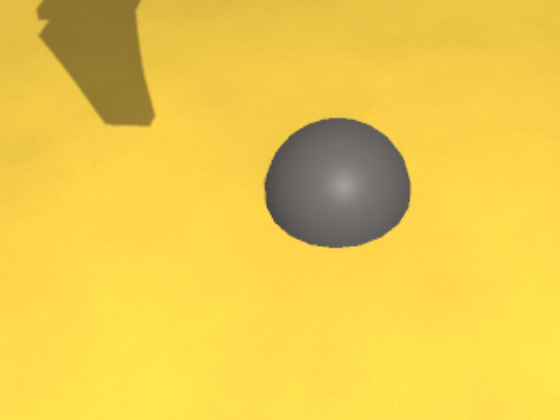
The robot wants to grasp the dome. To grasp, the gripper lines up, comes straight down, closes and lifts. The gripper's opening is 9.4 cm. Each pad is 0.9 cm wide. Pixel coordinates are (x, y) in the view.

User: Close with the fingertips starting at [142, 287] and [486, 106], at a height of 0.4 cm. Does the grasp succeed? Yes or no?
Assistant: Yes
